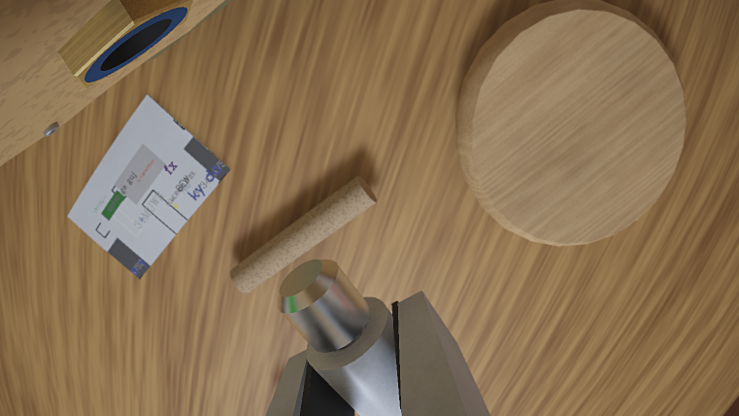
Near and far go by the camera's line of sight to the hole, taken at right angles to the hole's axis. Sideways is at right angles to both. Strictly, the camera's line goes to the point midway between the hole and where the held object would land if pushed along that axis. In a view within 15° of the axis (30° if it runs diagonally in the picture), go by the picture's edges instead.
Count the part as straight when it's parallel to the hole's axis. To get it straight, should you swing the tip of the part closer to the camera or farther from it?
farther

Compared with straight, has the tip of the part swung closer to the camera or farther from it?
closer

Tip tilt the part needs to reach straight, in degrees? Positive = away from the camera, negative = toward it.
+3°

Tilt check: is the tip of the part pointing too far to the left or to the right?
left

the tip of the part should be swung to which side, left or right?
right
